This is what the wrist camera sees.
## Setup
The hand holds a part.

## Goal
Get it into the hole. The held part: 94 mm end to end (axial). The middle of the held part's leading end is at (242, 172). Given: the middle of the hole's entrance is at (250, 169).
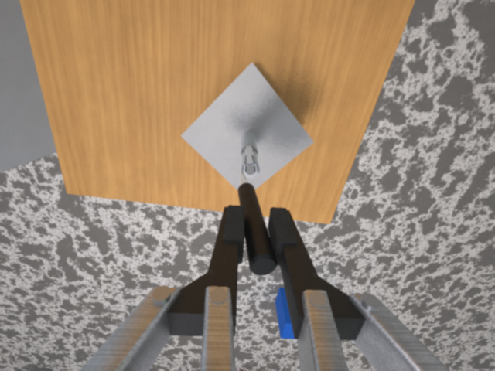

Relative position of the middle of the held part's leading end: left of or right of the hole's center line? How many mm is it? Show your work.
Leading end at (242, 172), hole at (250, 169)
Gap along the axis ≈ 5.6 mm
Pushed straight in, it lands at (242, 169)
Its miss has a component of 8.2 px left
Scale that way ≈ 1.25 px/mm
Offset = 8.2 / 1.25 = 6.6 mm
=> Left, 6.6 mm

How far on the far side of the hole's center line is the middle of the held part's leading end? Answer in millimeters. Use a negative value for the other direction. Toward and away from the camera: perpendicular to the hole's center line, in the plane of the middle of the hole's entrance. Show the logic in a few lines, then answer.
Leading end at (242, 172), hole at (250, 169)
Gap along the axis ≈ 5.6 mm
Pushed straight in, it lands at (242, 169)
Its miss has a component of 0.2 px towards the camera
Scale that way ≈ 1.17 px/mm
Offset = 0.2 / 1.17 = 0.2 mm
=> -0.2

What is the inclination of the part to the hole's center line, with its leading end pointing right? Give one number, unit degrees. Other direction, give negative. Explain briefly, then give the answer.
Leading end at (242, 172)
50 mm back along its center line: (249, 206)
If it were straight, that would be at (241, 206)
The difference has a component of 8.5 px right
At about 1.77 px/mm, that's 8.5 / 1.77 = 4.8 mm
Its tail end leans asin(4.8 / 50) = 6° that way, so its leading end points left
=> -6
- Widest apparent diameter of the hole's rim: 11 px
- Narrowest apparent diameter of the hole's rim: 10 px
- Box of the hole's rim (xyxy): [245, 164, 255, 174]
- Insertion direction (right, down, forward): [-0.01, -0.43, 0.90]
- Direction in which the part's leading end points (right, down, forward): [-0.11, -0.44, 0.89]
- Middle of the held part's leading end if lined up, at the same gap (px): (250, 172)
